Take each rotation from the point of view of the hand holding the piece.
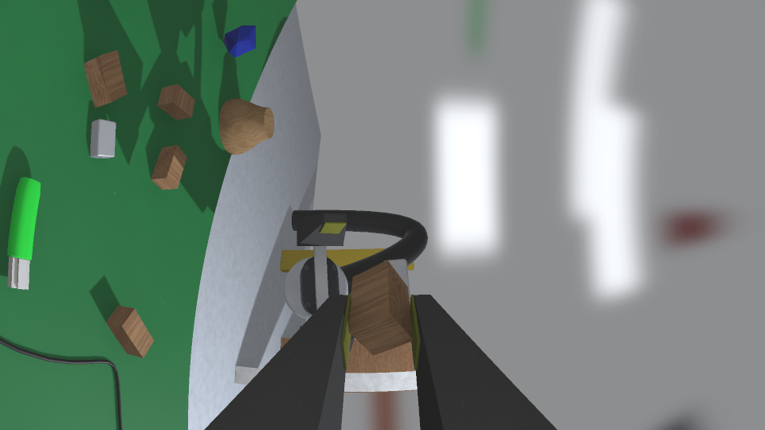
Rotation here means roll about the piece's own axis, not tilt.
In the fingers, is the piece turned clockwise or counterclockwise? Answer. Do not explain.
counterclockwise

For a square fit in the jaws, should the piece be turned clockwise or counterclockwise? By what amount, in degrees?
32° clockwise
